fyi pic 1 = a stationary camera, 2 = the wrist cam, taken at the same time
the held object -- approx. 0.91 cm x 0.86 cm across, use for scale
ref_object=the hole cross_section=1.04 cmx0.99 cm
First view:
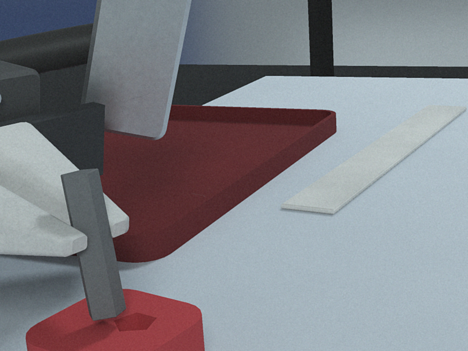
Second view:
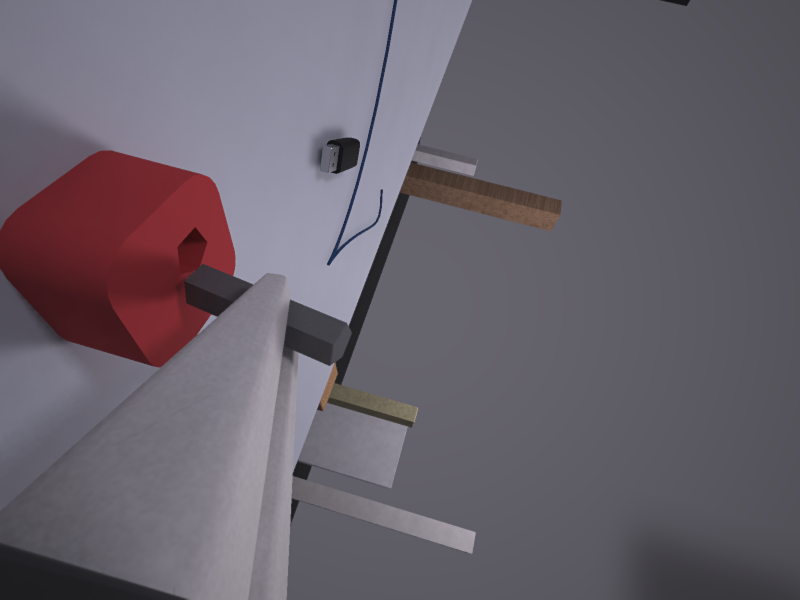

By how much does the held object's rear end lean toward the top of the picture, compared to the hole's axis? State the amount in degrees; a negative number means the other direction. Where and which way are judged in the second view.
-6.2
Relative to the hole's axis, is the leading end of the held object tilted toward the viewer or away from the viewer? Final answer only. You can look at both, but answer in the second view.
Away
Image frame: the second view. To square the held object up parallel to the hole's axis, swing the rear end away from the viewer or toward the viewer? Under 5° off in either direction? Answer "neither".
Away
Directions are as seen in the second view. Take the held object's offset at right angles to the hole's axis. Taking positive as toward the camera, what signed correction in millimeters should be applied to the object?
+0.8 mm
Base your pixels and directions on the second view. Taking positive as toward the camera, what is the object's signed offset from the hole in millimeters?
-0.8 mm
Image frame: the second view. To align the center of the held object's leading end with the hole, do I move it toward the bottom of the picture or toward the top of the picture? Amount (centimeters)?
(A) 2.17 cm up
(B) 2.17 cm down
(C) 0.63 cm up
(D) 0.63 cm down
C
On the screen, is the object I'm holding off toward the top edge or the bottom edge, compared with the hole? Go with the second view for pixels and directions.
bottom
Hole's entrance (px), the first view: (134, 322)
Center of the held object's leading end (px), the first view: (107, 314)
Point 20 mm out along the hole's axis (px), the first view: (126, 244)
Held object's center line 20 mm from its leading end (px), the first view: (90, 233)
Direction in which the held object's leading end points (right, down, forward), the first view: [0.17, 0.97, 0.15]
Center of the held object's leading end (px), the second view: (198, 284)
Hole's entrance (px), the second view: (192, 252)
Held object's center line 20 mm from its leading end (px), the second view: (278, 317)
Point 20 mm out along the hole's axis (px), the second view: (280, 276)
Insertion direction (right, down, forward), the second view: [-0.96, -0.26, 0.06]
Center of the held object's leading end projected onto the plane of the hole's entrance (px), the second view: (185, 280)
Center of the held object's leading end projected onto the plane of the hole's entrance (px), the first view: (108, 325)
